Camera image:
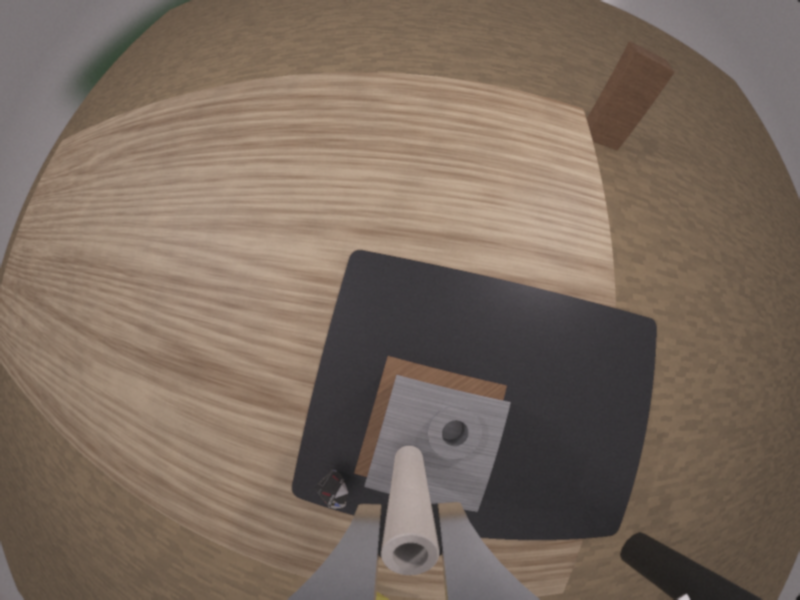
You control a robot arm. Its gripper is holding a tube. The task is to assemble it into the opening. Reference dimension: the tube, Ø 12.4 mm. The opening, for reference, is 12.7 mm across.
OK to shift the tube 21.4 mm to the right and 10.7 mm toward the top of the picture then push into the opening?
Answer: Not yet. Swing the tube's rear end 3 degrees toward the top of the picture, pivoting on its leading end. Then make that move, and slide it straight in.
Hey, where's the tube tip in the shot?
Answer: (408, 458)
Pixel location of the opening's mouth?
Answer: (455, 433)
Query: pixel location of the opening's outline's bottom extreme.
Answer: (455, 446)
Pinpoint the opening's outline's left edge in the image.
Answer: (441, 433)
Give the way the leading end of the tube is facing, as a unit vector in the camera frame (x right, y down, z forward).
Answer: [0.04, 0.21, 0.98]
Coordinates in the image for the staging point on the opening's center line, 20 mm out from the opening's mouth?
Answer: (462, 441)
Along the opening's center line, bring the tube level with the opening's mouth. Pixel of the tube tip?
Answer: (408, 456)
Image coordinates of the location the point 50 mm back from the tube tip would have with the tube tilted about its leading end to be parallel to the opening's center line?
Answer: (409, 498)
